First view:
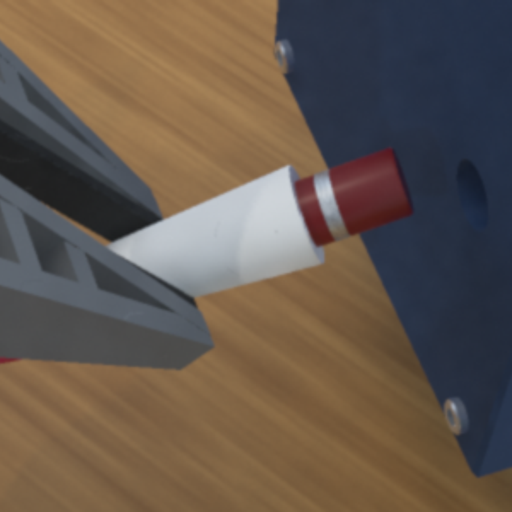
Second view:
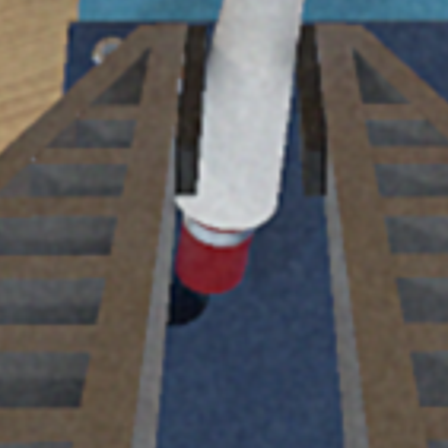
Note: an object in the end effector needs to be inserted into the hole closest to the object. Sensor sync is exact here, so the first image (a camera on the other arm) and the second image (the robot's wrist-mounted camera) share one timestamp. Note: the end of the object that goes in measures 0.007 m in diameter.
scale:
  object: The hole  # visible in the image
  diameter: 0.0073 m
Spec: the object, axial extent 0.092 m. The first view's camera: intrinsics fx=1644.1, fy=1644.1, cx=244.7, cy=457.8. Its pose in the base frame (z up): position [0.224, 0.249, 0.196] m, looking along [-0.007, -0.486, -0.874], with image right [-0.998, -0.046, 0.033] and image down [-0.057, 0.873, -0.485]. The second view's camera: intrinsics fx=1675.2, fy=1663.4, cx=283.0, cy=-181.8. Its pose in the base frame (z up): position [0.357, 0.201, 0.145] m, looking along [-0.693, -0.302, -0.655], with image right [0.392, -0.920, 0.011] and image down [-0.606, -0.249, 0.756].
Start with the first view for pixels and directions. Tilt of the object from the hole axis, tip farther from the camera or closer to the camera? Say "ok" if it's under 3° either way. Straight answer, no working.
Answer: Closer
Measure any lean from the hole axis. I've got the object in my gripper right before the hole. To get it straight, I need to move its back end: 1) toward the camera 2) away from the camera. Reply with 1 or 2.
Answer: 1
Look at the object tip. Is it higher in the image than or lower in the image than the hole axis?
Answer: Higher
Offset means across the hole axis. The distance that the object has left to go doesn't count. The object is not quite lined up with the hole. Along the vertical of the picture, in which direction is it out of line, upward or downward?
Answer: Upward
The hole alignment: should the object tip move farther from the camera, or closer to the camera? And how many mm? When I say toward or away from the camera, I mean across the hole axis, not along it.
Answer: Closer, 1.9 mm
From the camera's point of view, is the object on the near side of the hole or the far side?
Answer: The far side.
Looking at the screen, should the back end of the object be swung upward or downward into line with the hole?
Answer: upward
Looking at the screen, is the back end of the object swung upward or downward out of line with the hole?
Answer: downward
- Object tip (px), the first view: (403, 180)
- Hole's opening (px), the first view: (472, 195)
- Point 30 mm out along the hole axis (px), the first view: (181, 273)
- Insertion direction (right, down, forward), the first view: [0.94, -0.28, 0.19]
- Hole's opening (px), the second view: (175, 293)
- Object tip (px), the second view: (208, 270)
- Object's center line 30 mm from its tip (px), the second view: (258, 28)
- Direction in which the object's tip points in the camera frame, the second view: [-0.17, 0.88, 0.45]
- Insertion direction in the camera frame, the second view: [-0.02, 0.65, 0.76]
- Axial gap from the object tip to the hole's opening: 5.9 mm
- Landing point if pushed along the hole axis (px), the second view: (209, 295)
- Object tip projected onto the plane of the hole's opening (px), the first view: (458, 166)
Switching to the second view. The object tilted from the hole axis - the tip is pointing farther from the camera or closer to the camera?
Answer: Closer
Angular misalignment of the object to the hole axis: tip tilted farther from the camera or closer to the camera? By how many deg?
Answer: Closer, 20.9°
